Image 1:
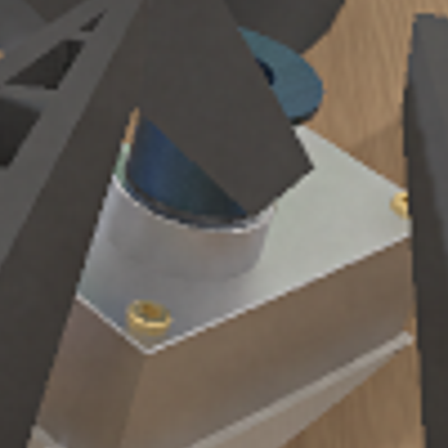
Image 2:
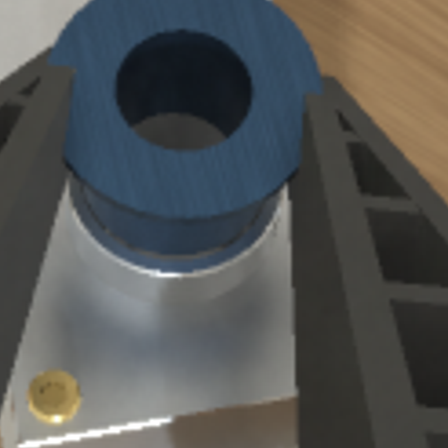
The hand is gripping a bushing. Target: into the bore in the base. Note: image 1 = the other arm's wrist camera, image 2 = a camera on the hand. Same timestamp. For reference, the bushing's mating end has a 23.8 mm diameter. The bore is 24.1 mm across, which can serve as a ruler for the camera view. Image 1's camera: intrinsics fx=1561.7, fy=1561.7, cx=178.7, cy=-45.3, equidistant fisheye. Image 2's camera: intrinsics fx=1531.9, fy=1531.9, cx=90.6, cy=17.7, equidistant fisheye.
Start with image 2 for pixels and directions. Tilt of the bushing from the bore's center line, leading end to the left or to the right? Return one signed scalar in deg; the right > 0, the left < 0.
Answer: 0.0
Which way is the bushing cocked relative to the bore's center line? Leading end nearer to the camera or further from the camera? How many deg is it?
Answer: further, 0.1°
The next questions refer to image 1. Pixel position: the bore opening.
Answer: (194, 182)
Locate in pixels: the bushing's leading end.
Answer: (196, 176)
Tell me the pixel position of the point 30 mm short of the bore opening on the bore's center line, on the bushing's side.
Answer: (239, 24)
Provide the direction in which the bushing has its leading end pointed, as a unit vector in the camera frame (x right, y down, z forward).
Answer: [-0.23, 0.89, 0.38]
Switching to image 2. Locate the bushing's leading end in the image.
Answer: (175, 168)
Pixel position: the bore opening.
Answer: (175, 173)
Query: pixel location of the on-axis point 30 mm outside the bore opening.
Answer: (187, 54)
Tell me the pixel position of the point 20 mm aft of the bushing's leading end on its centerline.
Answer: (183, 93)
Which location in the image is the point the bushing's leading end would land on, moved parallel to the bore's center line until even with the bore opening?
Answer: (174, 172)
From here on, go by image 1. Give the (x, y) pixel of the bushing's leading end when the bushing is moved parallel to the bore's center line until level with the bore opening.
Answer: (194, 181)
